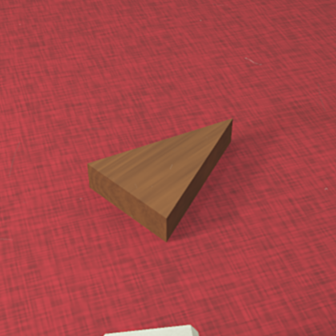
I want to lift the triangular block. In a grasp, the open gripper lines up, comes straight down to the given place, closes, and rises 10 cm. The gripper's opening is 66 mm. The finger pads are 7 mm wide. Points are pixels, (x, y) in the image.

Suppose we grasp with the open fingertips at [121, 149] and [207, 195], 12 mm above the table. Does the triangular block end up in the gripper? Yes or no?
Yes
